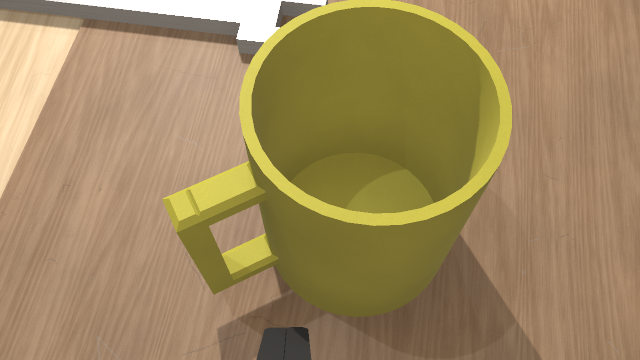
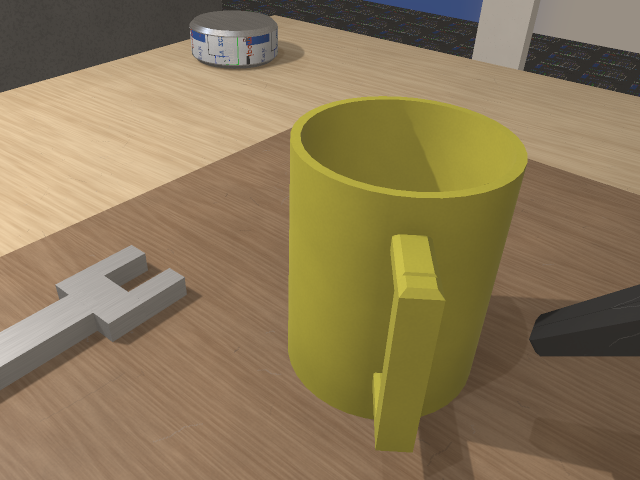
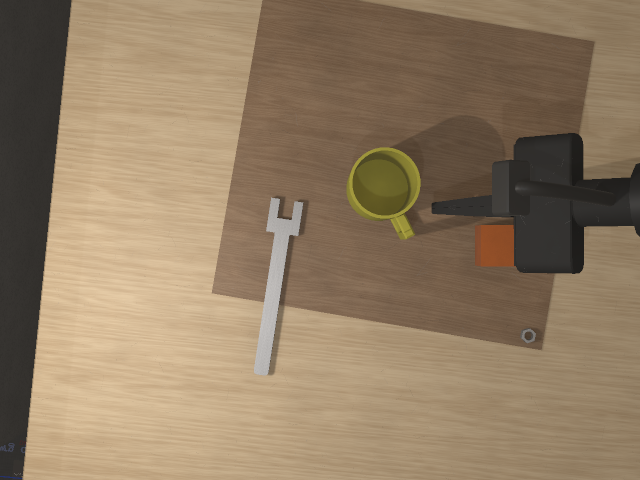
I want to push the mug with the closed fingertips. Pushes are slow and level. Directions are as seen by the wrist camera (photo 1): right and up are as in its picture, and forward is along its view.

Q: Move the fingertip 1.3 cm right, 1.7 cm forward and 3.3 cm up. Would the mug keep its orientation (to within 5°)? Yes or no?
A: Yes

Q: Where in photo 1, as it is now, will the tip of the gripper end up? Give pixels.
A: (329, 222)

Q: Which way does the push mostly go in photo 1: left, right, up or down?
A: up

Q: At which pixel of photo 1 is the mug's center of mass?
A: (348, 191)

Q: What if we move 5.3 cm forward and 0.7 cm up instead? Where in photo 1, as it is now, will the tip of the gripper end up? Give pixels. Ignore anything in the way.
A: (294, 280)

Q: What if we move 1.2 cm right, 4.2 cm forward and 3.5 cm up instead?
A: (323, 213)

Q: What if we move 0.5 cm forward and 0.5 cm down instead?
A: (287, 345)

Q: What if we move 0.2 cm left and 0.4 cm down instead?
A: (281, 345)
